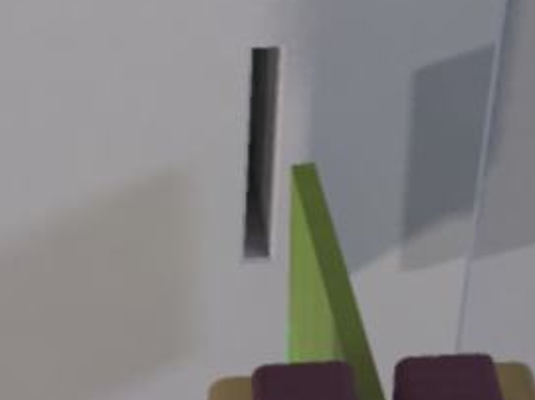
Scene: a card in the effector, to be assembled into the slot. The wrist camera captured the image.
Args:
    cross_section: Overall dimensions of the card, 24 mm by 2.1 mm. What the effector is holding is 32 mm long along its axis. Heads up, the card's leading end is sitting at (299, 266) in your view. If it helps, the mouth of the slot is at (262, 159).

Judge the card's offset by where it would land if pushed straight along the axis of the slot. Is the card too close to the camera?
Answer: No.
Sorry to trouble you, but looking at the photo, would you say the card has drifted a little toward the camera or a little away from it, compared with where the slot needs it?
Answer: away
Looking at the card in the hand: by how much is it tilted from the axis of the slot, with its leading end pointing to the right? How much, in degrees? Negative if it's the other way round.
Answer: -2.1
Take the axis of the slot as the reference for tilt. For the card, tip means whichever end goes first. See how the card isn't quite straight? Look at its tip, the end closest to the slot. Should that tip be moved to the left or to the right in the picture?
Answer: Right
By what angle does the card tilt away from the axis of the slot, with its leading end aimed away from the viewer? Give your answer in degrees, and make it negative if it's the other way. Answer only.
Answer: -0.6
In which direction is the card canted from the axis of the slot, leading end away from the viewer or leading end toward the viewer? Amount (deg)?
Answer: Toward, 0.6 deg
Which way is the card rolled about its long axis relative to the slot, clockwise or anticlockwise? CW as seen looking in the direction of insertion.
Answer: Anticlockwise
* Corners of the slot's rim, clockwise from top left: (252, 50), (282, 48), (270, 259), (243, 261)
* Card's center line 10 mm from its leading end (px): (322, 352)
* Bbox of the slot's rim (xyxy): [243, 48, 282, 261]
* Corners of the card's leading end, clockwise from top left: (290, 163), (314, 160), (308, 360), (286, 363)
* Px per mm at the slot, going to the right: 11.0
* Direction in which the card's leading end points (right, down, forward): [-0.20, -0.45, 0.87]
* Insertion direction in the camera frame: [-0.16, -0.45, 0.88]
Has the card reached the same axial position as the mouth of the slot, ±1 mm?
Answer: No
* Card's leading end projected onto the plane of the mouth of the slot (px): (289, 214)
